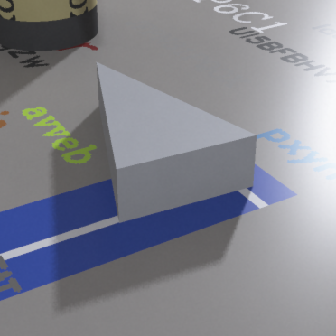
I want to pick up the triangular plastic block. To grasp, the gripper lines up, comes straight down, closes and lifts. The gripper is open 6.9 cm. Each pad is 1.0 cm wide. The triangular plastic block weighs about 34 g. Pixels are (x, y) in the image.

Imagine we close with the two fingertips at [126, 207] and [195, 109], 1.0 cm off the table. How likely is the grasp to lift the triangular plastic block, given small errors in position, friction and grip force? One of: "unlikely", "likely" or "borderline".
borderline
